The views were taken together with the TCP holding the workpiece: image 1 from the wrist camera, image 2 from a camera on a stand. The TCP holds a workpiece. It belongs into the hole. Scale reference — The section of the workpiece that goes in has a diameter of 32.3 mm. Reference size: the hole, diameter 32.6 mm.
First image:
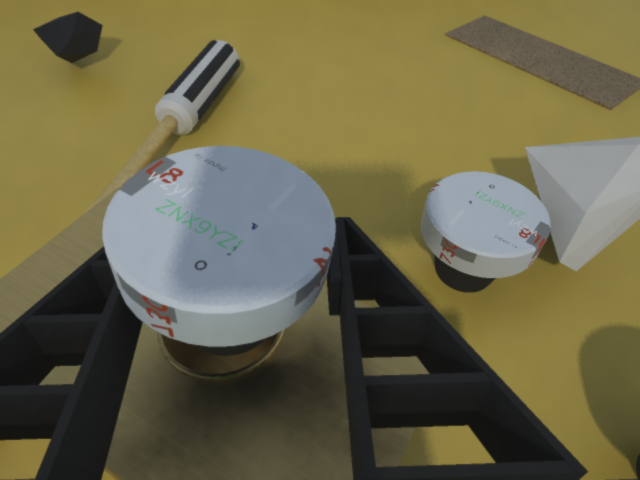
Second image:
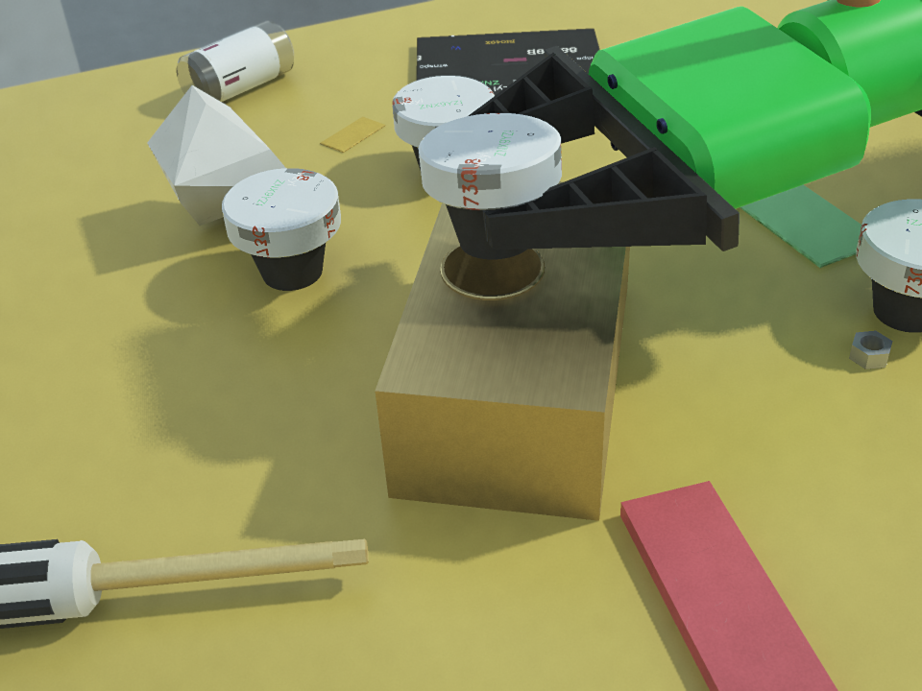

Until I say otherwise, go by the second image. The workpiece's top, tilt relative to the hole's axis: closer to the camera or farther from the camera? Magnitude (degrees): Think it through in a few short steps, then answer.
Lower end at (496, 241)
30 mm back along its center line: (490, 159)
If it were straight, that would be at (494, 163)
The difference has a component of 4.9 px farther from the camera
At about 1.63 px/mm, that's 4.9 / 1.63 = 3.0 mm
Its top leans asin(3.0 / 30) = 6° that way, so its lower end points closer to the camera
=> farther, 6°
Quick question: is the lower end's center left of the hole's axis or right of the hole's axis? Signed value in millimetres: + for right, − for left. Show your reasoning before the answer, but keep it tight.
Lower end at (496, 241), hole at (492, 265)
Gap along the axis ≈ 7.1 mm
Pushed straight in, it lands at (497, 258)
Its miss has a component of 4.8 px right
Scale that way ≈ 2.97 px/mm
Offset = 4.8 / 2.97 = 1.6 mm
=> 1.6
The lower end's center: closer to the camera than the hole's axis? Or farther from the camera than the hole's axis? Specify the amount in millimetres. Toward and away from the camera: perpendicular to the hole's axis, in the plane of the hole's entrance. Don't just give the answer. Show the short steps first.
The second image: lower end at (496, 241), hole at (492, 265)
The first image: lower end at (228, 312), hole at (222, 317)
Let g be the gap along the axis, d the offset away from the second image's camera, and s the offset to the right in the second image
s ≈ 1.6 mm
In the second image it looks 8.1 mm out along the axis: 0.81 g + 0.59 d = 8.1
In the first image it looks 0.8 mm out along the axis: 0.55 g - 0.54 d - 0.64 s = 0.8
Solving: g = 7.2 mm, d = 3.9 mm
=> farther, 3.9 mm
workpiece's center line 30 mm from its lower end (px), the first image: (224, 235)
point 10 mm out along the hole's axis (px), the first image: (216, 297)
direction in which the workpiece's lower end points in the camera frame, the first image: [-0.12, 0.65, 0.75]
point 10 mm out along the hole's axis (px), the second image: (491, 241)
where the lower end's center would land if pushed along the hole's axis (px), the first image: (232, 327)
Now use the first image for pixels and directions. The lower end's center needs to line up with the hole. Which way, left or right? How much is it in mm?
left, 2.0 mm
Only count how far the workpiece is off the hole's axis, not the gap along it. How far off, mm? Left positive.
-2.0 mm
